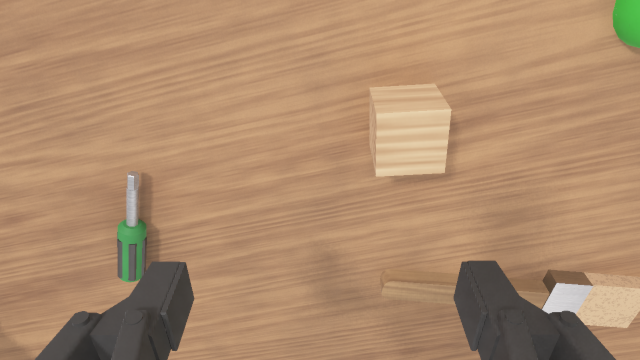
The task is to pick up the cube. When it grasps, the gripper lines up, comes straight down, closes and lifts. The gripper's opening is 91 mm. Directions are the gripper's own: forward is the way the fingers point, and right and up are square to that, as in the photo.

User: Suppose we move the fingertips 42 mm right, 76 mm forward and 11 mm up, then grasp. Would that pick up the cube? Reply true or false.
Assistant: false
